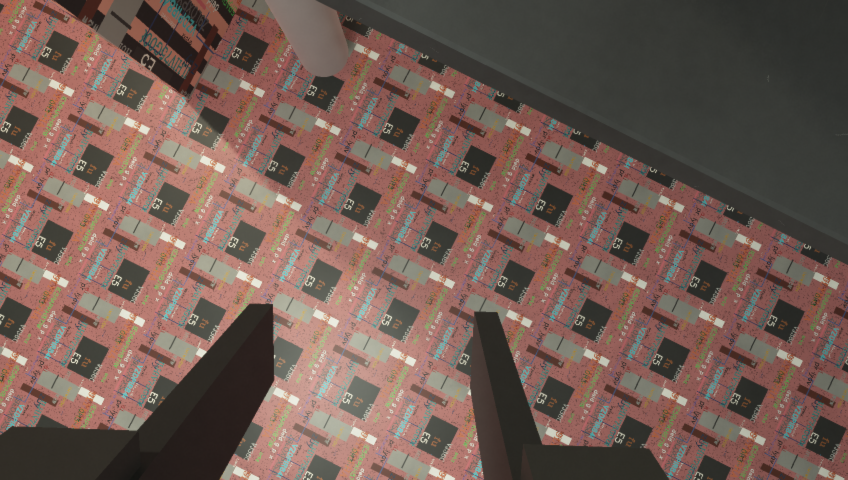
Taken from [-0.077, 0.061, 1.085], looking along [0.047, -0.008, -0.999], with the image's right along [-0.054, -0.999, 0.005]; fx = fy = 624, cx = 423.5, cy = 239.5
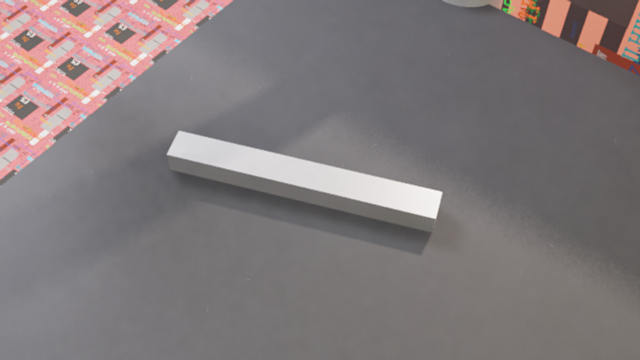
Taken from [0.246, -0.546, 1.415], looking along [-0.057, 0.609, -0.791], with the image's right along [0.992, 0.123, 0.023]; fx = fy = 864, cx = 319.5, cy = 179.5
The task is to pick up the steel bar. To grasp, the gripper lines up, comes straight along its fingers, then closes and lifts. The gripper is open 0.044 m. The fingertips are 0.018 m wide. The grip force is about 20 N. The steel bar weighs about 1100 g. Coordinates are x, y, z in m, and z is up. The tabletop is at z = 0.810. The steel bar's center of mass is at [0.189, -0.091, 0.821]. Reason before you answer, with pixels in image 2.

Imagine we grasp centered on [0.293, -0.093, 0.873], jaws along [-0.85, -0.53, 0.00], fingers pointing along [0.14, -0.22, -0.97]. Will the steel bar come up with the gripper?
Open fingertips: [405, 166] and [453, 149]
Their height above the table: 0.063 m
Way in: clear.
Between the pads: nothing. They close 0.041 m short of it.
Answer: No
